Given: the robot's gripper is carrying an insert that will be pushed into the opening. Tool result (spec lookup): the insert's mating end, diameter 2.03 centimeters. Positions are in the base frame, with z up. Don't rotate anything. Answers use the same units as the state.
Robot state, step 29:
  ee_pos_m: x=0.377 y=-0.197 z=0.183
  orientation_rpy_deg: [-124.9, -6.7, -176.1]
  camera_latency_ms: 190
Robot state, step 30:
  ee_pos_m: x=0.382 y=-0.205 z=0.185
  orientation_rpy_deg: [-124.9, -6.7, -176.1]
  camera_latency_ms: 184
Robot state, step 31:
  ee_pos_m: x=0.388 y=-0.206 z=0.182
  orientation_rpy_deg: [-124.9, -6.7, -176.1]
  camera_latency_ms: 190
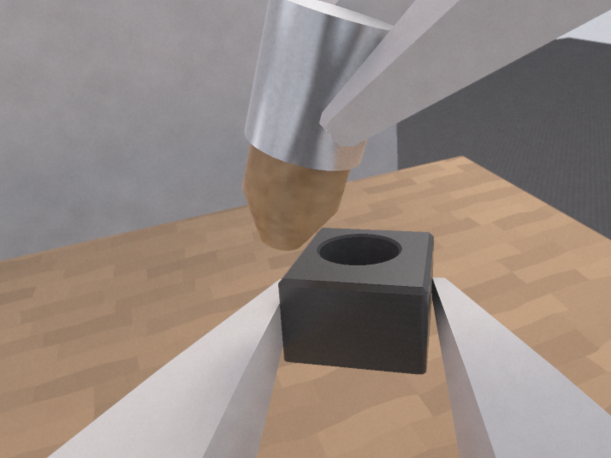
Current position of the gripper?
x=0.388 y=-0.206 z=0.182
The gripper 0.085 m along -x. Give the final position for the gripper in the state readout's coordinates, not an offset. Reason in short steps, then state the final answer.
Now at x=0.388 y=-0.206 z=0.182
Move by x=-0.085 y=0.000 z=0.000
x: 0.388 - 0.085 = 0.303
y: -0.206 + 0.000 = -0.206
z: 0.182 + 0.000 = 0.182
So: x=0.303 y=-0.206 z=0.182
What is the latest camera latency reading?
190 ms
